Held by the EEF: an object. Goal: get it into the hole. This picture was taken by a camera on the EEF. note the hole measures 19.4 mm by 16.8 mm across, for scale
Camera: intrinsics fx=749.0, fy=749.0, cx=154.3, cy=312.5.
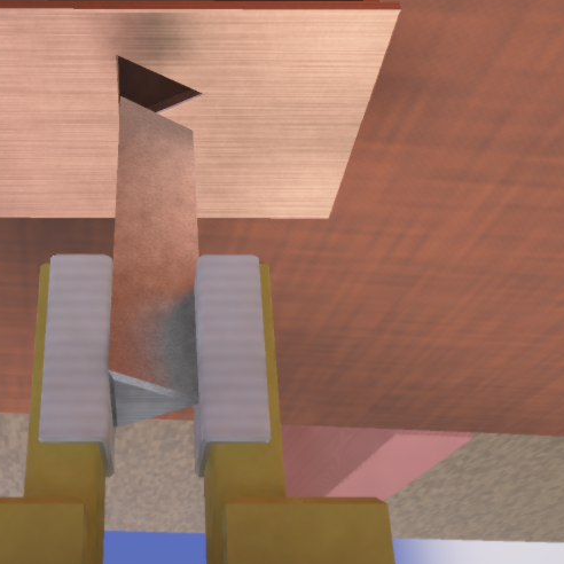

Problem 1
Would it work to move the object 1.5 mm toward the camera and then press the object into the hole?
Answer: Not yet. That move goes the wrong way. Tilt the object's back end 8° away from the camera, pivoting on its tip. Move the object 1.5 mm away from the camera. Then push it straight in.

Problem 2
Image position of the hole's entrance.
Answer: (146, 94)

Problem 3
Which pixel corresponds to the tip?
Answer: (145, 127)

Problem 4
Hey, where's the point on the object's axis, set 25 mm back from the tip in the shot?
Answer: (144, 220)

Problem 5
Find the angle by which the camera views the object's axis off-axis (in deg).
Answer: 38

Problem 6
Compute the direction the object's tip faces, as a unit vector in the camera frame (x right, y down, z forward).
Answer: [0.00, -0.79, 0.61]

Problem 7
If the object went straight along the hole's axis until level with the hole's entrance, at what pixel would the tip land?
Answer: (145, 88)

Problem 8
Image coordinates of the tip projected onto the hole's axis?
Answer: (146, 133)

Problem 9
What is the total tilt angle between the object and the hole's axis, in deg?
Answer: 8
